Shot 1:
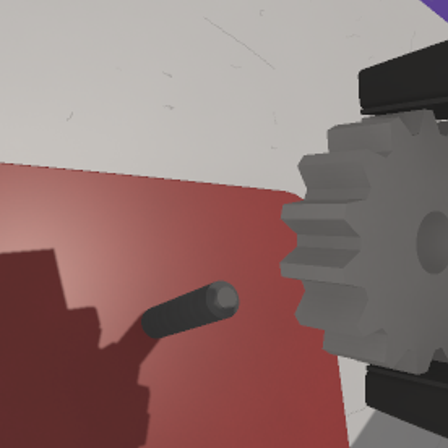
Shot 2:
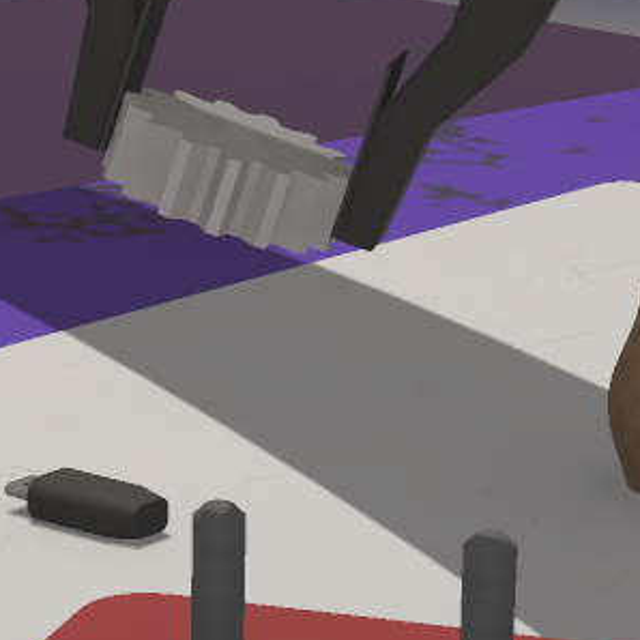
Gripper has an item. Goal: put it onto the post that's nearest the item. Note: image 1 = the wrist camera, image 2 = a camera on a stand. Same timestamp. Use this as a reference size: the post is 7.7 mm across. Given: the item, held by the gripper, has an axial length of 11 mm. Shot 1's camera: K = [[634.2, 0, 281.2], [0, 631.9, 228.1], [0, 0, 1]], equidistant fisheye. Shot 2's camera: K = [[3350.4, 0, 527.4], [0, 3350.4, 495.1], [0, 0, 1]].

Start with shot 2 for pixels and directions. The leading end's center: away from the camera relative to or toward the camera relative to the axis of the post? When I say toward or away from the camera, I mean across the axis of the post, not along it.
Toward
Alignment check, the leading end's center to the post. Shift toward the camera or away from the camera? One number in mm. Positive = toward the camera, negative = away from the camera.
-3.3
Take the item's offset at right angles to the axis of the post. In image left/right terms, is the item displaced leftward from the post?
Yes
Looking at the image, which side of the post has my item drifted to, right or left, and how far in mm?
Left, 0.8 mm
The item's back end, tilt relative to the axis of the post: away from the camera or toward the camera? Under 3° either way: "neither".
neither
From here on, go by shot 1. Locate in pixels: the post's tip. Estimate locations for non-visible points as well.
(227, 297)
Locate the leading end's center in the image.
(373, 239)
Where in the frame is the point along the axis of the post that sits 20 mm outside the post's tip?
(287, 276)
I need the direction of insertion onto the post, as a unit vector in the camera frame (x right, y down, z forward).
[-0.58, 0.27, 0.77]
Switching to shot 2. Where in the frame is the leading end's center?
(218, 205)
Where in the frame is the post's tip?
(219, 504)
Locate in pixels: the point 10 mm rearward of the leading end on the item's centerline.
(240, 138)
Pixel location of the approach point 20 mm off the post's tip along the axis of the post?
(221, 369)
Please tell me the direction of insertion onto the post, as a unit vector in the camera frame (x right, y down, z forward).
[-0.04, 0.96, 0.29]
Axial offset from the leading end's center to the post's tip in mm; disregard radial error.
44.4 mm
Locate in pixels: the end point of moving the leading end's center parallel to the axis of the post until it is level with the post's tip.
(213, 510)
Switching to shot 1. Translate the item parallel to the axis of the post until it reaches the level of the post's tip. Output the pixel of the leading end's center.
(212, 299)
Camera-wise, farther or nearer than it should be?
Nearer
